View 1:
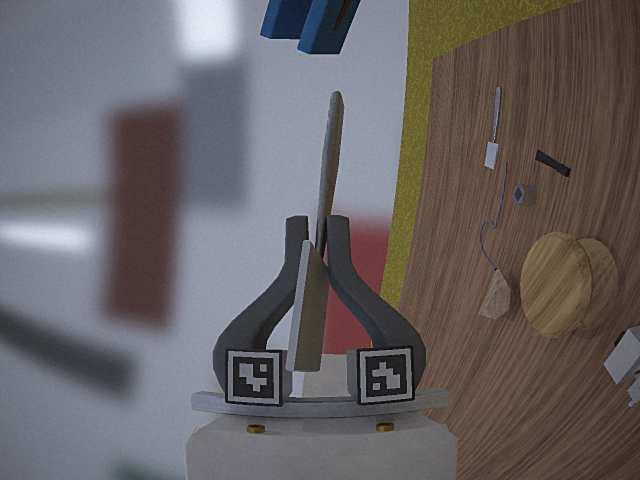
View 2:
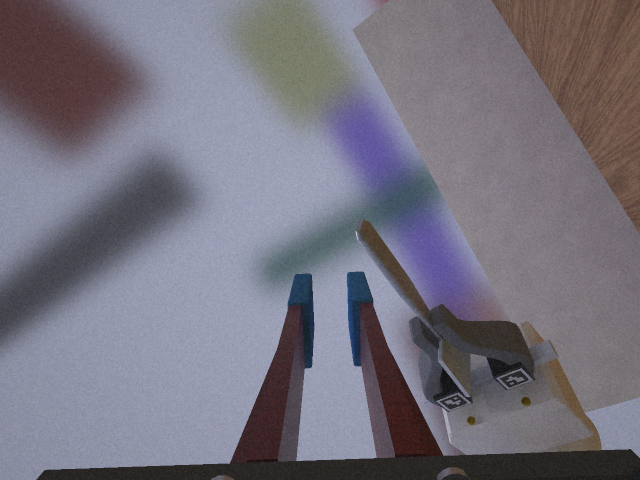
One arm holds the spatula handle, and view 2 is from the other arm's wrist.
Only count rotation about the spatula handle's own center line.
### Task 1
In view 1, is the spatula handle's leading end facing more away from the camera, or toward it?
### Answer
Away

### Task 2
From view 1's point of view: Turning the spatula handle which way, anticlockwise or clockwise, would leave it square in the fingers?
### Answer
Clockwise

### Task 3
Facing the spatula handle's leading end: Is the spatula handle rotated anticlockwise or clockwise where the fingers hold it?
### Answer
Clockwise

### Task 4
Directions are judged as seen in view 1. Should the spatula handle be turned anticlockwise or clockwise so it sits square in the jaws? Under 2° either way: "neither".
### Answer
Clockwise

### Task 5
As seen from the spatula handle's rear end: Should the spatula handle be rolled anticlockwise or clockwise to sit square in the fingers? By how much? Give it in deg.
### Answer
14° clockwise
